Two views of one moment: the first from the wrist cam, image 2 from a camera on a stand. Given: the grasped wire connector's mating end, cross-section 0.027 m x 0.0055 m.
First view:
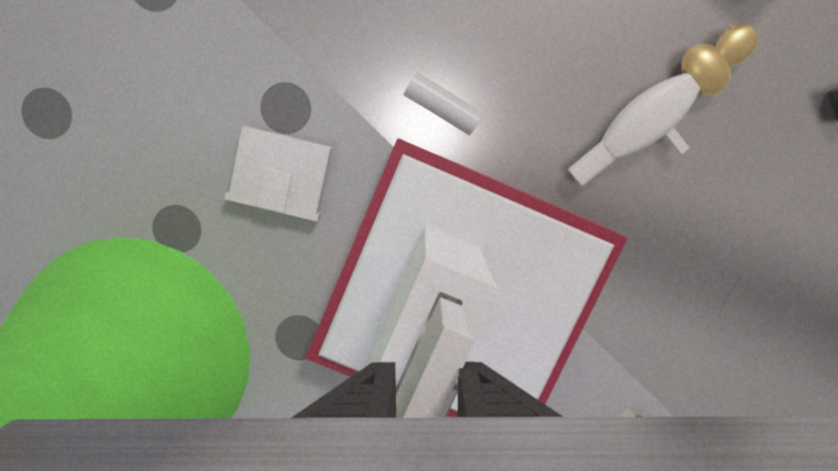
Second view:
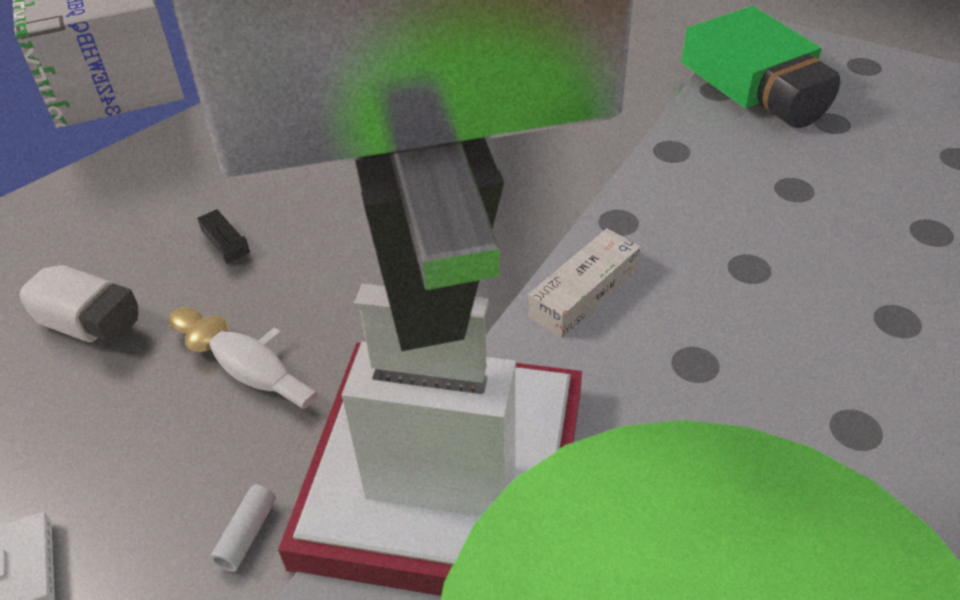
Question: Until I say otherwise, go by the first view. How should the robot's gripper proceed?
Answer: It's lined up and straight, so guide it straight in.
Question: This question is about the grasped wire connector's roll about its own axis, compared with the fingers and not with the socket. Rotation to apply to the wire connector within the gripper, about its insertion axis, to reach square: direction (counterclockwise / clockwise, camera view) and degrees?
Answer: counterclockwise, 24°
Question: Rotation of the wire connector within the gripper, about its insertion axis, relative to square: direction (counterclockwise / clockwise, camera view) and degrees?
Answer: clockwise, 24°
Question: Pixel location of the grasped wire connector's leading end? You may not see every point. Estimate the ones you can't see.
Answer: [427, 356]
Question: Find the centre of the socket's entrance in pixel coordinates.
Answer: [426, 350]
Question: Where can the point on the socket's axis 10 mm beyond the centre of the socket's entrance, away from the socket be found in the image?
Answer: [427, 367]
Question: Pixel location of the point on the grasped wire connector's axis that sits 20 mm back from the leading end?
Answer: [427, 397]
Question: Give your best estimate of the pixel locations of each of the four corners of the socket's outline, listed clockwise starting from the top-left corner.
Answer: [439, 290], [463, 301], [414, 408], [390, 398]
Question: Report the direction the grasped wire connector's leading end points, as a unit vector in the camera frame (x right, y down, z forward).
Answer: [0.01, -0.18, 0.98]
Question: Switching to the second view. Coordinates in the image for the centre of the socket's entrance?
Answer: [429, 377]
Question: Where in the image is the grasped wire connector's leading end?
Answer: [428, 367]
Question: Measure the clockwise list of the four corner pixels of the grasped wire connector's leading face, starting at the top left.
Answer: [376, 351], [487, 365], [482, 383], [370, 368]
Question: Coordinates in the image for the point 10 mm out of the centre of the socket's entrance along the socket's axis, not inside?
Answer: [426, 350]
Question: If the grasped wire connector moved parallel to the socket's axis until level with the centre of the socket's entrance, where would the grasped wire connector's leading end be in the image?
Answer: [429, 377]
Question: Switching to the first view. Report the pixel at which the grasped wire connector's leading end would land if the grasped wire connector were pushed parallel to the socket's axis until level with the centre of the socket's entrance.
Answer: [426, 350]
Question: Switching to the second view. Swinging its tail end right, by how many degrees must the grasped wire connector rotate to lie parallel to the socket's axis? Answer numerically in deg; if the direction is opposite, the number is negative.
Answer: 0
